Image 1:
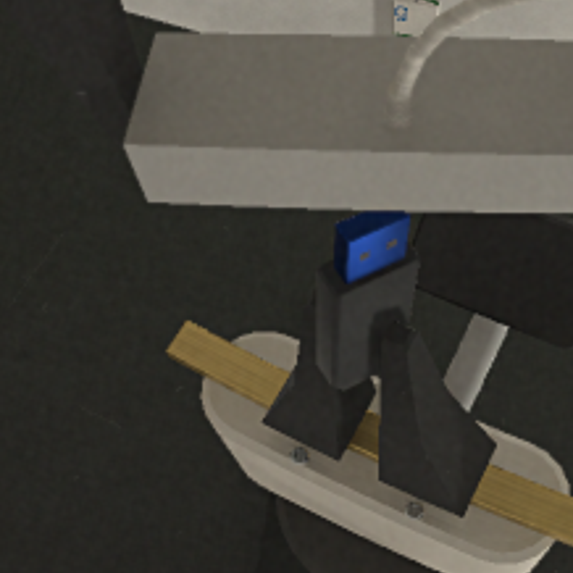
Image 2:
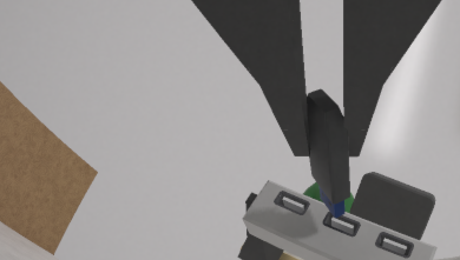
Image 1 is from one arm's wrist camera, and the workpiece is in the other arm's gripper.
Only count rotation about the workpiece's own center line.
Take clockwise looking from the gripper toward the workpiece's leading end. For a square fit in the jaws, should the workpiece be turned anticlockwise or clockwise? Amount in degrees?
31° clockwise
